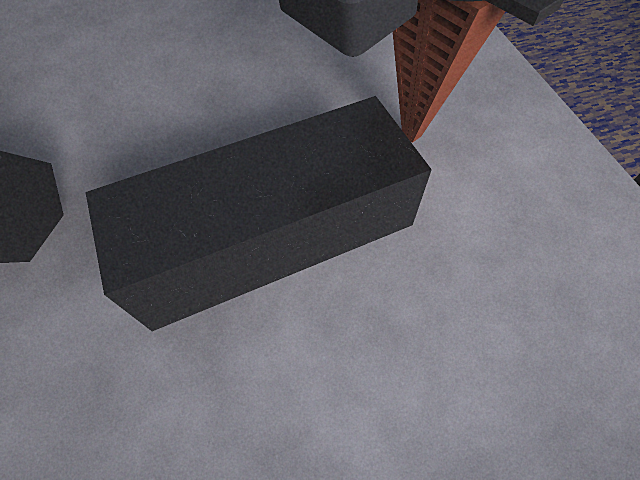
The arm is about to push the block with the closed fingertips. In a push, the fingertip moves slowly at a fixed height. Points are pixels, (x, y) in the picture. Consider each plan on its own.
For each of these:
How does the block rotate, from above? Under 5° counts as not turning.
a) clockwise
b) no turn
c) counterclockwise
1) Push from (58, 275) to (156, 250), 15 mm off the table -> b
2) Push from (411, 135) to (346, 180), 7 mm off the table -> b
